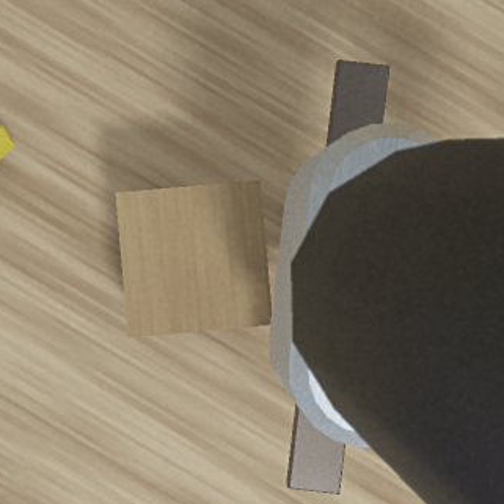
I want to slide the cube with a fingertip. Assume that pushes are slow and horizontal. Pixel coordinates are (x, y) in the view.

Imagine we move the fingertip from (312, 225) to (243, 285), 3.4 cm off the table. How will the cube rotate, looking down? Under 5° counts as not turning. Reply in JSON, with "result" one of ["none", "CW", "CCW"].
{"result": "CW"}
